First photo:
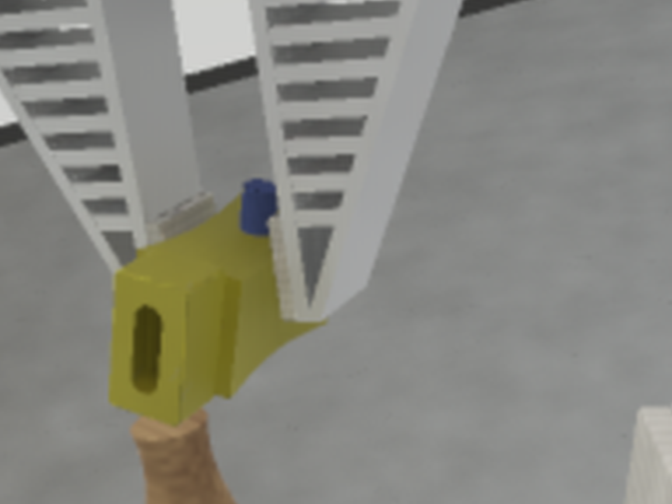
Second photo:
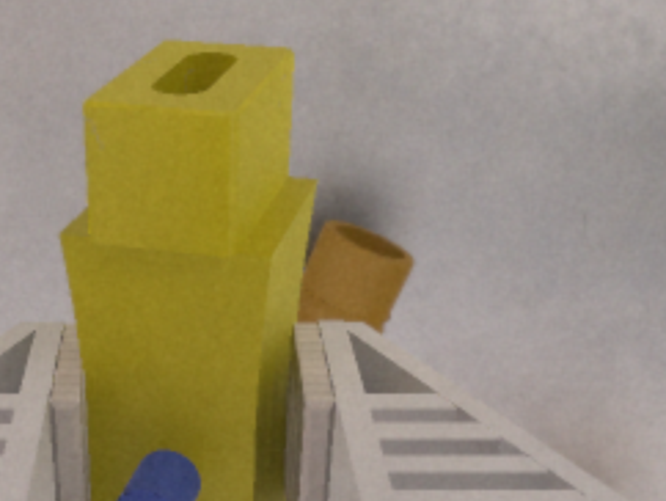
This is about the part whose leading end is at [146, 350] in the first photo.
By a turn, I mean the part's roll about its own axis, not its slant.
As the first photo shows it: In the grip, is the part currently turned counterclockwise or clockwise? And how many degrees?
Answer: 16 degrees clockwise
